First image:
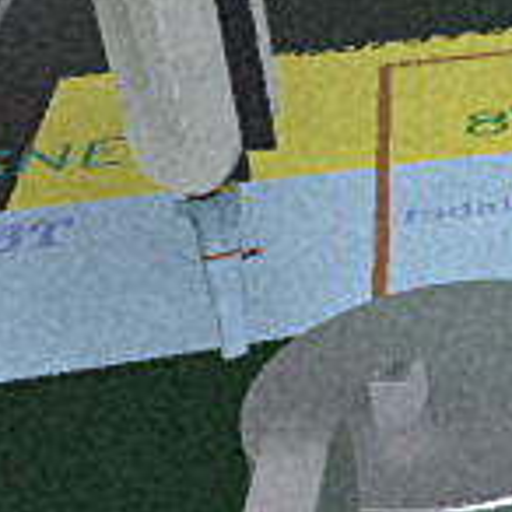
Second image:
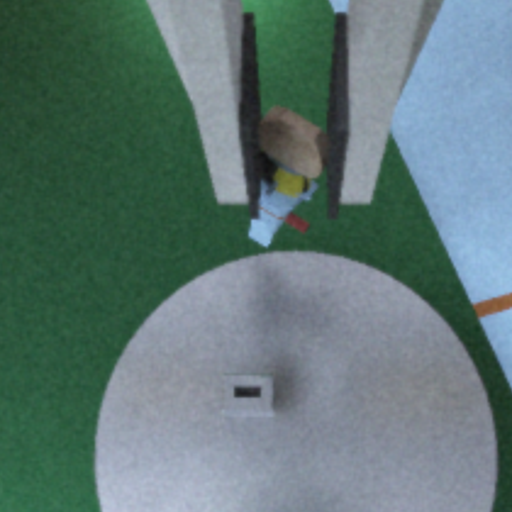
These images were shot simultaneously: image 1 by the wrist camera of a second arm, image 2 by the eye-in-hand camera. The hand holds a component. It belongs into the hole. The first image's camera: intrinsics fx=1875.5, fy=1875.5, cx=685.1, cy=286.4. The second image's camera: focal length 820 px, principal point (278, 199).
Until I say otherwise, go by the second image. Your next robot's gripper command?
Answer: Swing the component's tail end 9° to the left, pivoting on its tip. Twist it 31° anticlockwise, as seen from its tail end. Move the component 6 mm to the left and 26 mm nearer to the camera. Then guide it straight in.
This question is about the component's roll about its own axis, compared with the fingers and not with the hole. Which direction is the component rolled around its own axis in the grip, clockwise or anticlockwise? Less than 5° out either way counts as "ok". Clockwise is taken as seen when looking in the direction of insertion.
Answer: clockwise
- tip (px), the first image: (234, 355)
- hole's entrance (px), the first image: (395, 368)
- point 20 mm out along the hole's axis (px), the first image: (376, 256)
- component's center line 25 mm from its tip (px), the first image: (214, 206)
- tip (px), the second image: (259, 238)
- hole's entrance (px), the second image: (247, 391)
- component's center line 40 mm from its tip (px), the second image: (295, 138)
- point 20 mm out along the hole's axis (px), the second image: (240, 367)
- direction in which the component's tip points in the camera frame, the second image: [-0.15, 0.39, 0.91]
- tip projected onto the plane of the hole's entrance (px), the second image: (259, 240)
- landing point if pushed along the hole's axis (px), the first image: (235, 358)
